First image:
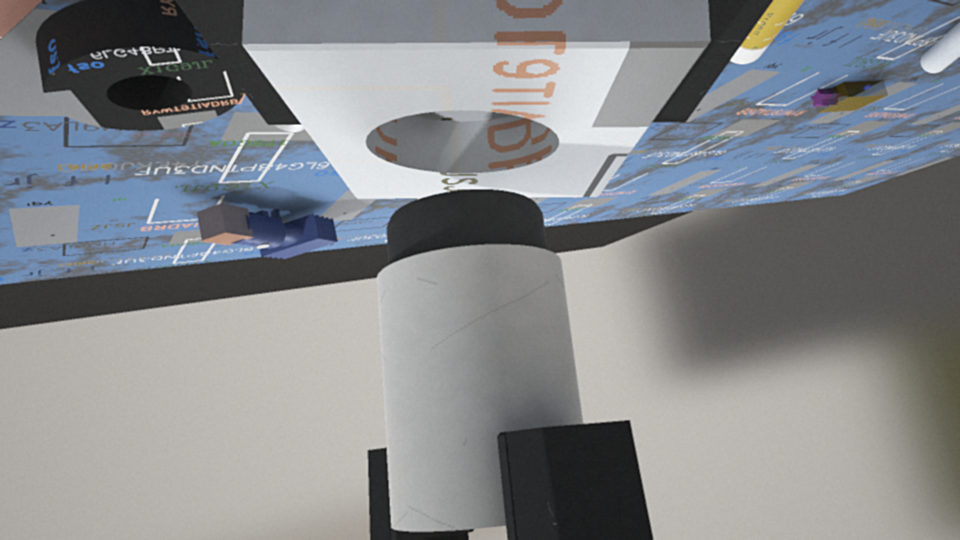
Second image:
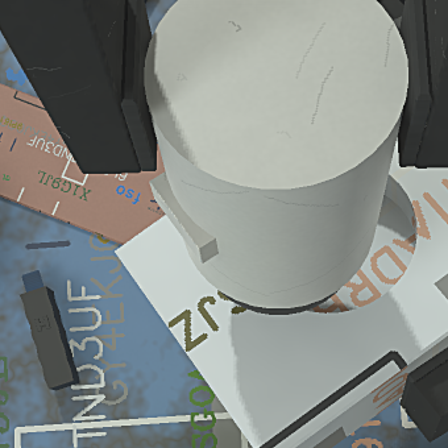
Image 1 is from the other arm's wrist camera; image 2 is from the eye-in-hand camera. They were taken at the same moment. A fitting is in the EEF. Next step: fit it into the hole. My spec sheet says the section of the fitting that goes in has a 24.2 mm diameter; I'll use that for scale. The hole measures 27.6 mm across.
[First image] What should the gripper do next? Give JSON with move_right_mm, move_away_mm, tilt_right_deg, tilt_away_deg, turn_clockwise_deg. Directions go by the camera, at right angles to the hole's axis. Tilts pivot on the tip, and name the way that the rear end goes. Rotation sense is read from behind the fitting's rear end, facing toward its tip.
{"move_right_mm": -0.2, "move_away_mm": -8.9, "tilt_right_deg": -5, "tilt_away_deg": 7, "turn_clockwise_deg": 0}
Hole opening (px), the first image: (462,146)
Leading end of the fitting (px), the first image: (464,217)
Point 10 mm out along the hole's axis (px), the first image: (463,214)
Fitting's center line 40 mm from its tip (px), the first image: (490,487)
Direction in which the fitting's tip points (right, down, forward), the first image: [-0.10, -0.96, 0.26]
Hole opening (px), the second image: (331,233)
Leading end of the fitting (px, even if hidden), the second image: (278,243)
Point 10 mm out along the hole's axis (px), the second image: (324,205)
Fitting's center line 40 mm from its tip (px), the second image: (276,90)
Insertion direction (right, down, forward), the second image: [0.16, 0.29, 0.94]
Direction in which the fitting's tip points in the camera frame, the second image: [0.01, 0.29, 0.96]
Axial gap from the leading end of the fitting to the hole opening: 8.5 mm
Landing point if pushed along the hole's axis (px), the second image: (287,265)
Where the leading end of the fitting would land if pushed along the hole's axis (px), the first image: (464,164)
